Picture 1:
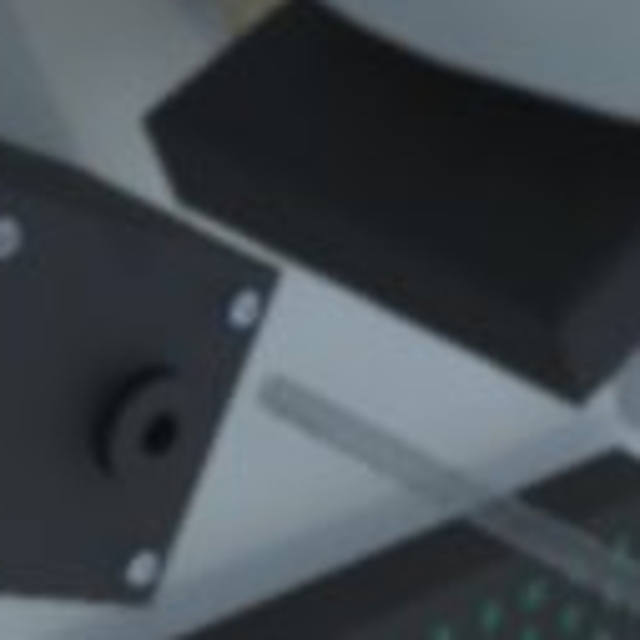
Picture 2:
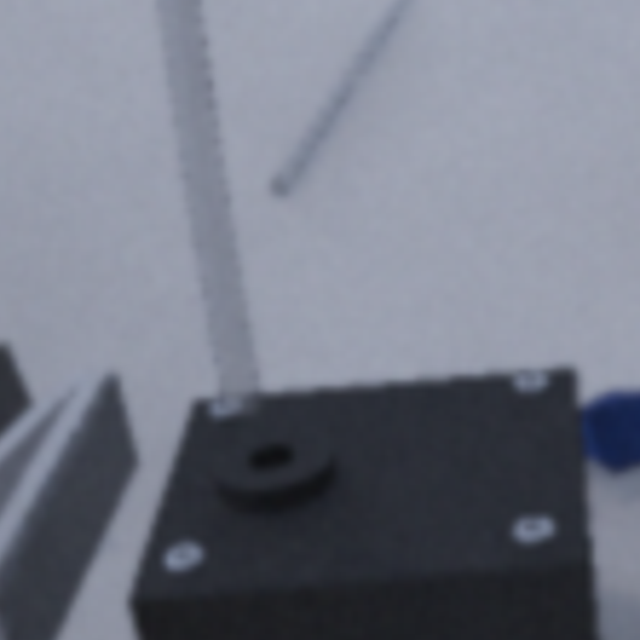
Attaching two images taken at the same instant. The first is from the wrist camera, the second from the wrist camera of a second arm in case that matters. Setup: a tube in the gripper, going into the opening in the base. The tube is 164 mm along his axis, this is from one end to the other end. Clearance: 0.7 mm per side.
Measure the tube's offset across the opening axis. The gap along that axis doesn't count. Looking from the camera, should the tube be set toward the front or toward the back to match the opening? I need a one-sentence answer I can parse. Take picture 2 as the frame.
It should be set toward the back.
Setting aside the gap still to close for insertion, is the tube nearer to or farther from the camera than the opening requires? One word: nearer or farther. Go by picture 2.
nearer
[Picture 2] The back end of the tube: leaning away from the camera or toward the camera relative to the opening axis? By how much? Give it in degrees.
0 degrees
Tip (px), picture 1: (271, 391)
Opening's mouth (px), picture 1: (160, 434)
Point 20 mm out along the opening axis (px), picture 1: (294, 508)
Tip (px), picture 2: (243, 406)
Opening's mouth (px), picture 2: (271, 457)
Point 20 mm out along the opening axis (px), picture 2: (242, 291)
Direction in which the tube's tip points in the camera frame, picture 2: [0.03, 0.88, 0.47]
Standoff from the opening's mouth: 12 mm
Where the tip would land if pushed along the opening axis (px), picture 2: (262, 505)
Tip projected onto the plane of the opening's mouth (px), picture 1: (192, 349)
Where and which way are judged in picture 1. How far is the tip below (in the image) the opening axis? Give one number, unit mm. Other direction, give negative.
-10
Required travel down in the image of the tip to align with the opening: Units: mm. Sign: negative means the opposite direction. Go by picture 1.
10
